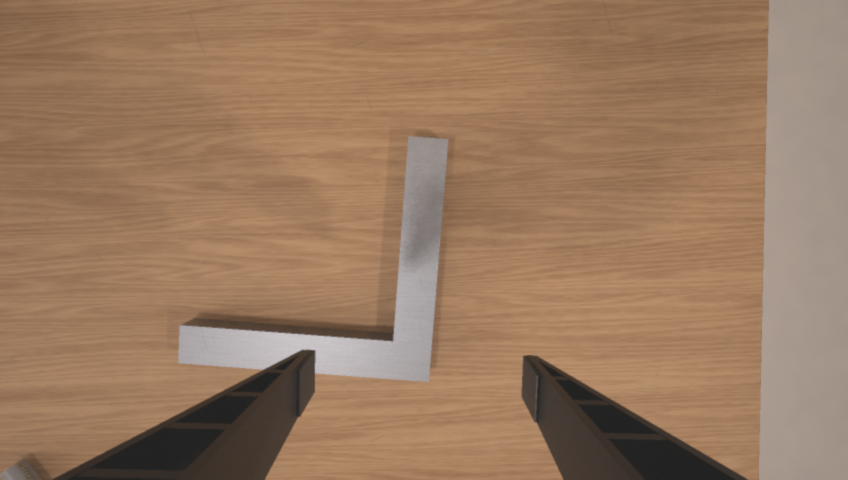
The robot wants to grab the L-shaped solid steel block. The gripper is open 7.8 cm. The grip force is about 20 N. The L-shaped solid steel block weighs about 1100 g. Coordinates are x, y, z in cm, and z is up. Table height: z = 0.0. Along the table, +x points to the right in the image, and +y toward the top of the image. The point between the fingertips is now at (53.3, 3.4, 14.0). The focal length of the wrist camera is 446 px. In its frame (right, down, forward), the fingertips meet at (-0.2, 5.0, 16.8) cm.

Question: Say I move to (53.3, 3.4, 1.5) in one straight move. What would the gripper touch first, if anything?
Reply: Nothing

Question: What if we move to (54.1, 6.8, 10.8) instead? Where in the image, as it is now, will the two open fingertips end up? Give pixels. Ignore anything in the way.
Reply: (349, 269) and (524, 273)

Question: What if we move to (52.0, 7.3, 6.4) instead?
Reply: (324, 248) and (468, 252)

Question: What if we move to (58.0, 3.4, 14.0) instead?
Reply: (438, 370) and (644, 375)

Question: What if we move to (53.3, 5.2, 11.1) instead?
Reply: (330, 307) and (508, 312)
